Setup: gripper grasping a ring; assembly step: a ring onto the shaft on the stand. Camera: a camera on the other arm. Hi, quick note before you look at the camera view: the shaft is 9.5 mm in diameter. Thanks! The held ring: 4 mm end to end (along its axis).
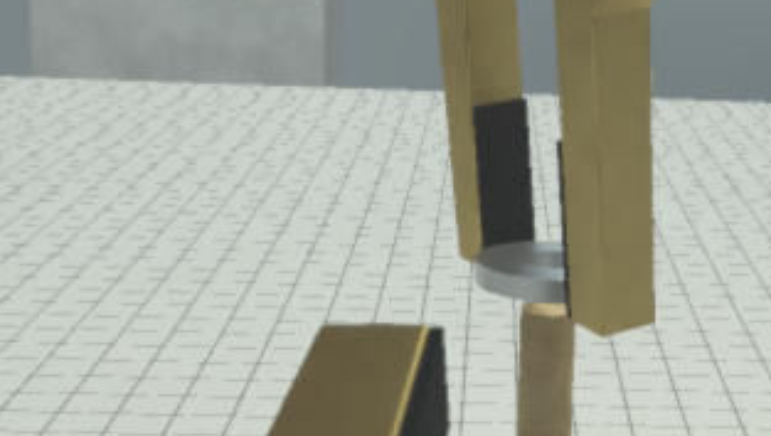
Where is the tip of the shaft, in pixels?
x=548, y=308

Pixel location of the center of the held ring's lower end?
x=555, y=282

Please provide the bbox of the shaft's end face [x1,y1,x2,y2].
[520, 300, 576, 316]

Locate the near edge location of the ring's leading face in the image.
x=554, y=304

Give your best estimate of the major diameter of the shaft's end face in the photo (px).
56 px

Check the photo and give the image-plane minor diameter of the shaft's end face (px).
15 px

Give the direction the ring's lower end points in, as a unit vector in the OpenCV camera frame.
[-0.04, 0.98, 0.19]

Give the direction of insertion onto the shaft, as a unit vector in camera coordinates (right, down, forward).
[-0.04, 0.98, 0.20]

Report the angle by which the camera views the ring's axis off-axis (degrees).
75°

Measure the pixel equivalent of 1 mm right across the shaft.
5.9

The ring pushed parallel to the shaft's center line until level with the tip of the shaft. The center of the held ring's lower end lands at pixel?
x=554, y=307
